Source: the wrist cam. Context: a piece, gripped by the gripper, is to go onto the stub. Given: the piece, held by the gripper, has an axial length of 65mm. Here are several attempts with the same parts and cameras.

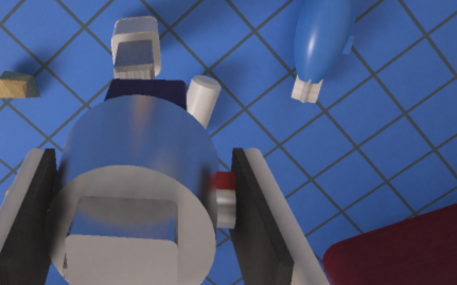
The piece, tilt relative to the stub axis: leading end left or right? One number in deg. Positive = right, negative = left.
4.6
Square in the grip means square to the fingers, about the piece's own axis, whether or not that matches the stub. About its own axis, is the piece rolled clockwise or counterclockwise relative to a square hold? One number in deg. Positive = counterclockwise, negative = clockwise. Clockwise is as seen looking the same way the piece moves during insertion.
0.1
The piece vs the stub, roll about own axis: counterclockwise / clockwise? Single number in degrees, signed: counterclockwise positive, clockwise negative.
-4.8
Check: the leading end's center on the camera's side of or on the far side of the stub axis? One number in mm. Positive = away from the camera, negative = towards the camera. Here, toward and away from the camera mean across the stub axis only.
-10.8
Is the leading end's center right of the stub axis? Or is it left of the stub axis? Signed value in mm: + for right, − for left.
4.8

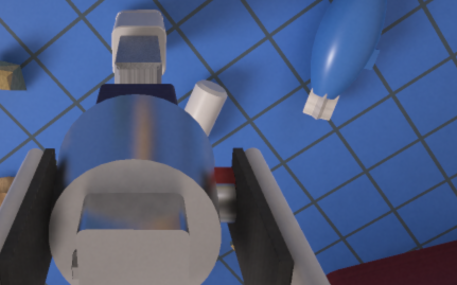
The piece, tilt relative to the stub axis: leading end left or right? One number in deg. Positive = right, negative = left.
0.0
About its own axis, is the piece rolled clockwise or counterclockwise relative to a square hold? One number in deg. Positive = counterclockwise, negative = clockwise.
0.0
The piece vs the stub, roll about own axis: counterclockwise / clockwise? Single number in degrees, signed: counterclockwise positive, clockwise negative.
0.0
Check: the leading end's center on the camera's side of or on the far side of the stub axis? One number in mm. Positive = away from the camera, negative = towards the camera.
0.0
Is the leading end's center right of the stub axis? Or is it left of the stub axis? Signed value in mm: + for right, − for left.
0.0

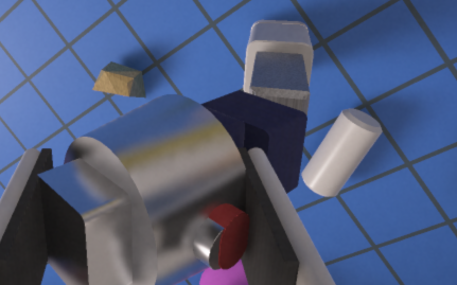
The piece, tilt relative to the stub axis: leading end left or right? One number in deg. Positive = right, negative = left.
33.4
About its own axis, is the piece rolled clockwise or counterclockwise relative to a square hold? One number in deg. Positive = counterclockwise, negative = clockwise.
0.0
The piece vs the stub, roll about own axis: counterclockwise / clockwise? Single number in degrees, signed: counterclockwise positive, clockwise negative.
-0.2
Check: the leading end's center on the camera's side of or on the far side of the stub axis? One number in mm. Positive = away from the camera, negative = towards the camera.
-0.3
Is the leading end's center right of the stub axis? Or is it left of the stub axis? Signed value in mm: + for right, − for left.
-2.7

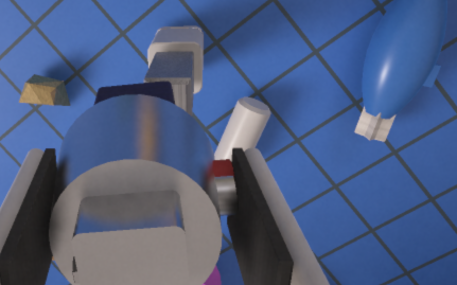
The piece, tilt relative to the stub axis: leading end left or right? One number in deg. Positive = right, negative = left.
-8.2
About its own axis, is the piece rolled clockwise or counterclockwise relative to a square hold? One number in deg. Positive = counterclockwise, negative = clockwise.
5.6
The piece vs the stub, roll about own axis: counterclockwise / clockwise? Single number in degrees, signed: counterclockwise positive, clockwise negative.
3.0
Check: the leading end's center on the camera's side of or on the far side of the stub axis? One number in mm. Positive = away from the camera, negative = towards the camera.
-2.3
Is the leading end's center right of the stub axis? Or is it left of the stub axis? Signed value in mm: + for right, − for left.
-8.1

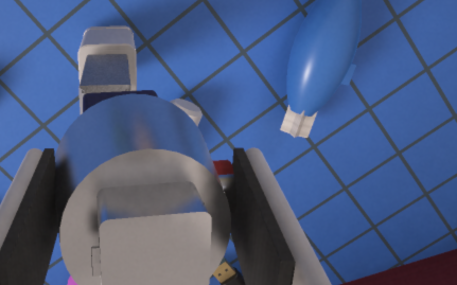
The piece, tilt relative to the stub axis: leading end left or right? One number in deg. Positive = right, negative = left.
-4.5
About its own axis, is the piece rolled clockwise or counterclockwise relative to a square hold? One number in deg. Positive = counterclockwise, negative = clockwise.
0.3
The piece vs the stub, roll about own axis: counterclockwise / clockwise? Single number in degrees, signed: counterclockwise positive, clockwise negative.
0.0
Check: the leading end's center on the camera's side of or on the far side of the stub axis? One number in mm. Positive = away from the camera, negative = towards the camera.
-0.2
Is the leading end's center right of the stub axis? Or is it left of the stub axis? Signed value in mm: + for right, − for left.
4.9
